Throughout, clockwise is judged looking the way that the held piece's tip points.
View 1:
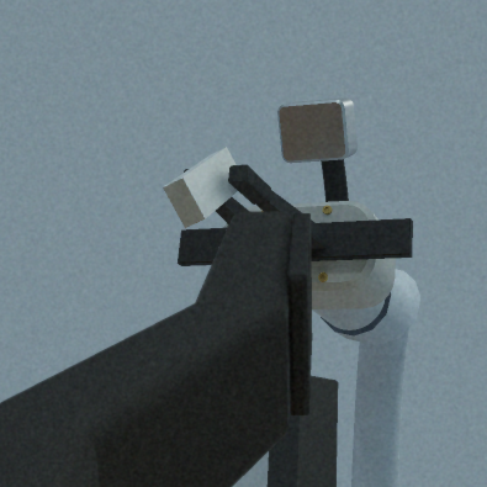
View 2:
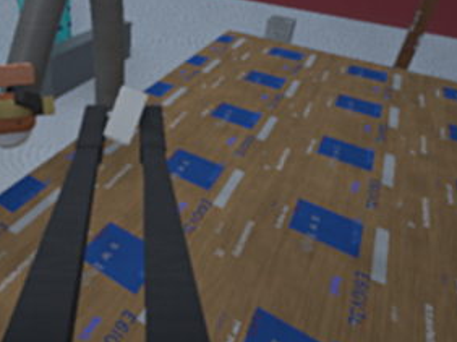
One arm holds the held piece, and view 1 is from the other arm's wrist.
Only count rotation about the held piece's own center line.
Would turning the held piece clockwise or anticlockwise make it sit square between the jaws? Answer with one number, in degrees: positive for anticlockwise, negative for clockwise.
20
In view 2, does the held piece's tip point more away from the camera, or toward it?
away
